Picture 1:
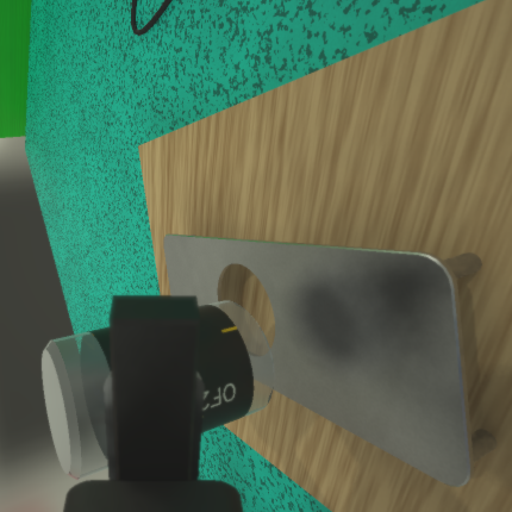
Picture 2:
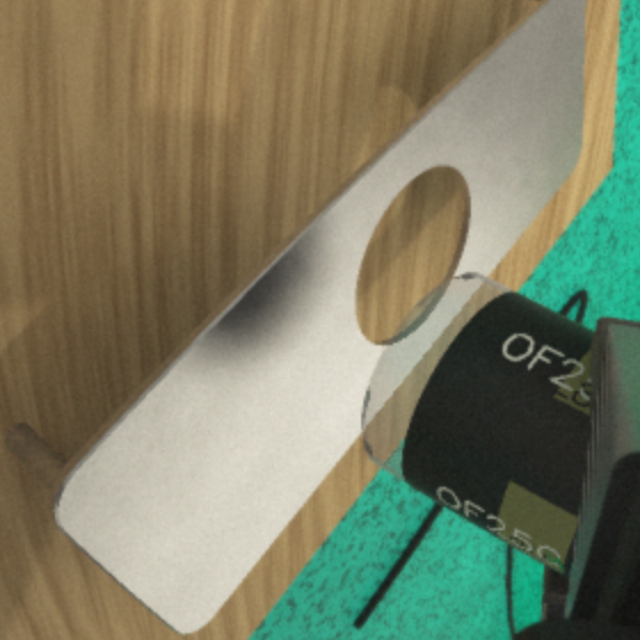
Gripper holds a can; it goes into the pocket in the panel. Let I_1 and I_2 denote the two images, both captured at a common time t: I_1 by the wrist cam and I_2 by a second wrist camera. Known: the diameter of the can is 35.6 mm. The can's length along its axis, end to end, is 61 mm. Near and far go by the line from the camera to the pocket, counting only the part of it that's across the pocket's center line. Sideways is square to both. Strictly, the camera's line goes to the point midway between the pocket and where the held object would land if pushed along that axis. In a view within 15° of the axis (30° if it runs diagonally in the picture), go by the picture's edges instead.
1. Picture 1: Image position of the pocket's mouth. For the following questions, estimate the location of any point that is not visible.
(243,309)
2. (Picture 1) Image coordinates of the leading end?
(241,353)
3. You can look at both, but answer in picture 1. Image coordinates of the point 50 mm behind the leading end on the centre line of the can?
(95,396)
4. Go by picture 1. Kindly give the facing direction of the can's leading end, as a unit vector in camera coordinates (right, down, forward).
[0.90, -0.11, 0.43]
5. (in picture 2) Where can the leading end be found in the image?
(421,365)
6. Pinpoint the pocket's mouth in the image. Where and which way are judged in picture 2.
(416,257)
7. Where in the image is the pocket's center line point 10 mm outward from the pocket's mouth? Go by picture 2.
(460,277)
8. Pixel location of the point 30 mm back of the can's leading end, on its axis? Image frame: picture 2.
(582,453)
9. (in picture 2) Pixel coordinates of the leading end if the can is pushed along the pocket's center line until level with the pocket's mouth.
(337,319)
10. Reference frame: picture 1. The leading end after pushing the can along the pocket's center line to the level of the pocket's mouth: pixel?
(284,338)
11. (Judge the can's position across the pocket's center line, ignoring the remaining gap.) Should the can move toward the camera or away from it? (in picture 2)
away
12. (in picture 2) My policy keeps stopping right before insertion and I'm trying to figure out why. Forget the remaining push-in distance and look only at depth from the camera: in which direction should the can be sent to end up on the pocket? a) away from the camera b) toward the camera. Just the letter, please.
a
